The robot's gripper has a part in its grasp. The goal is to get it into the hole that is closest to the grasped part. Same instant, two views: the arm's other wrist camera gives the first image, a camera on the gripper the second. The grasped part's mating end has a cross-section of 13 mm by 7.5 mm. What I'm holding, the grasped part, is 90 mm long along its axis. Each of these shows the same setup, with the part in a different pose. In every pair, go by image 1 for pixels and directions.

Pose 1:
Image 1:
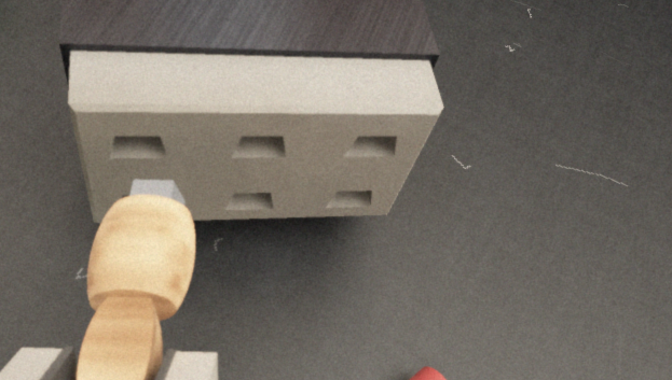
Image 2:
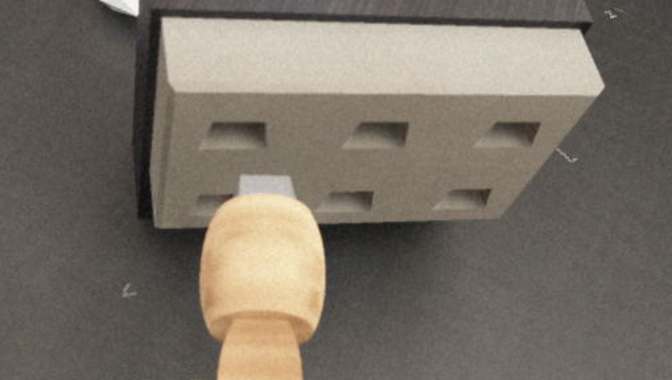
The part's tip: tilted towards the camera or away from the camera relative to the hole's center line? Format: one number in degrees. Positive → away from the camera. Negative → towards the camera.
5
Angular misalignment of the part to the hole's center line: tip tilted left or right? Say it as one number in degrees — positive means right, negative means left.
10
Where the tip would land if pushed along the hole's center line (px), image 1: (155, 146)

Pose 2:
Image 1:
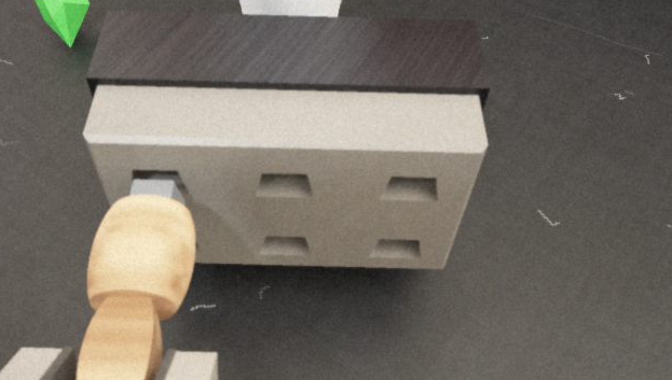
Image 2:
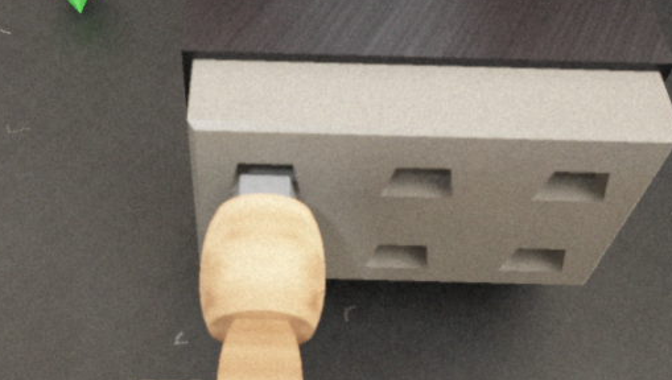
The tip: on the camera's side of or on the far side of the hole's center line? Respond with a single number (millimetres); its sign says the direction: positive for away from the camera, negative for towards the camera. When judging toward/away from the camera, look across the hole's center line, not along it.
0.0
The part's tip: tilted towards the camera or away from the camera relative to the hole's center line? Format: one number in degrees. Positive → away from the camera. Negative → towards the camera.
0
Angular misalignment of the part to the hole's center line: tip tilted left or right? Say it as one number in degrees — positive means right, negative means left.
0
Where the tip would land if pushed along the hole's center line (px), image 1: (158, 182)
